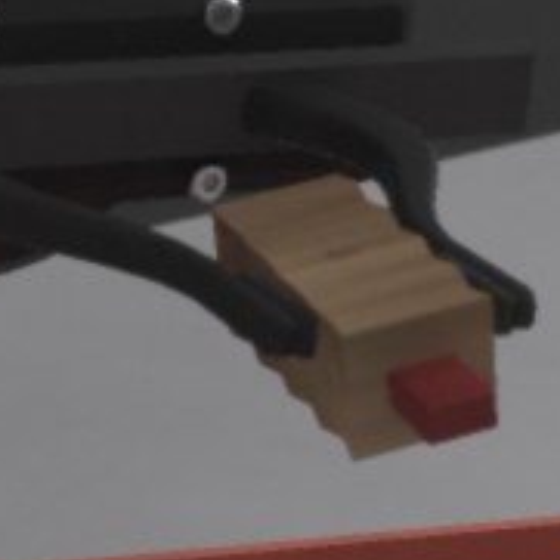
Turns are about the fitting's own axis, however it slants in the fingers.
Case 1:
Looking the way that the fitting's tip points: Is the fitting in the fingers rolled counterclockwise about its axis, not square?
No
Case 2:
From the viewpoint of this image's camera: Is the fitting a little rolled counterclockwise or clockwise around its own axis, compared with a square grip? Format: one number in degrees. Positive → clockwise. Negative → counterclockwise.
-12
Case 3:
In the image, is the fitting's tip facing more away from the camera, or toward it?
Toward
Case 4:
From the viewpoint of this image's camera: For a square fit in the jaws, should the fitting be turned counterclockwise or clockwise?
Clockwise
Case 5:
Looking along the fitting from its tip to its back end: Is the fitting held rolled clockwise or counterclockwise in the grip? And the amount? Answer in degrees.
12 degrees counterclockwise
